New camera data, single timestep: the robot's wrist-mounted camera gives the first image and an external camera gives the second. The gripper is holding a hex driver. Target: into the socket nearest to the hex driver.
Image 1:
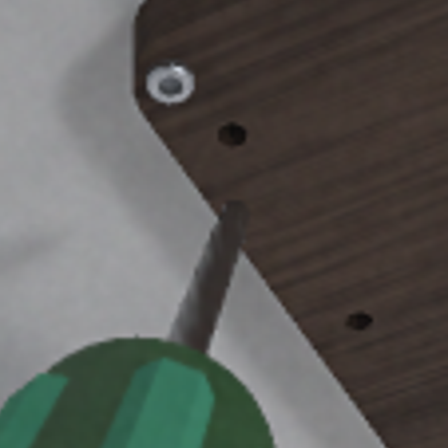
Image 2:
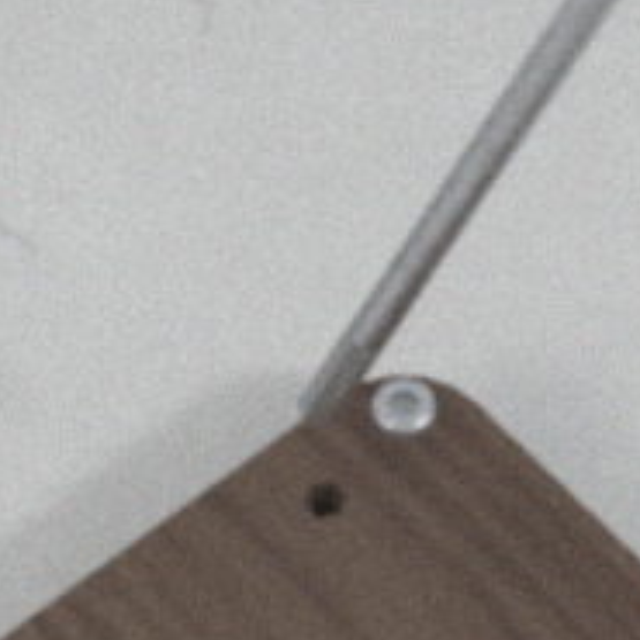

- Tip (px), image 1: (235, 214)
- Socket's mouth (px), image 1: (232, 135)
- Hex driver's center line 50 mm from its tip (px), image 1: (192, 331)
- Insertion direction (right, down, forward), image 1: [-0.08, -0.81, 0.58]
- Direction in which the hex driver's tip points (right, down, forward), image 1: [0.00, -0.38, 0.93]
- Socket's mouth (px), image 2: (325, 499)
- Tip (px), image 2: (314, 414)
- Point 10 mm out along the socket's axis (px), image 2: (317, 437)
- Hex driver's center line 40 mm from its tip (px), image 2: (540, 75)
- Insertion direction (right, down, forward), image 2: [0.01, 0.52, 0.85]
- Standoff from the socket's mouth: 13.4 mm
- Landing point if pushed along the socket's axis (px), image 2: (325, 499)
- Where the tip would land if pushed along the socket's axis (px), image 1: (231, 135)

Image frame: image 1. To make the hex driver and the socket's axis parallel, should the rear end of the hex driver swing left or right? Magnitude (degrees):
Right, 5 degrees

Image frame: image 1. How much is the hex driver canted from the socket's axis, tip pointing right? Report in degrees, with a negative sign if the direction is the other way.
5

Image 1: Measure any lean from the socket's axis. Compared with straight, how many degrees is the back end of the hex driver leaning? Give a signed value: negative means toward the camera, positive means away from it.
-32°

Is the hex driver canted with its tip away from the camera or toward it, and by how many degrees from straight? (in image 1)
Tip away from the camera, 32°

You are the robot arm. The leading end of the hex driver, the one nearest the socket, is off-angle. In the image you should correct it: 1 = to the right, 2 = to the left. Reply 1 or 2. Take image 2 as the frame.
1

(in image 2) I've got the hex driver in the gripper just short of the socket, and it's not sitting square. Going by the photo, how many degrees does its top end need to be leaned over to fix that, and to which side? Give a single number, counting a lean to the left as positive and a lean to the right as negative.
31°

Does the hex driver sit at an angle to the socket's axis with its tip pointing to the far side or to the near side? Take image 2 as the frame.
Near side

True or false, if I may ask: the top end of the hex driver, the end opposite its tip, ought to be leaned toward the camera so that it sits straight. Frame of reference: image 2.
True
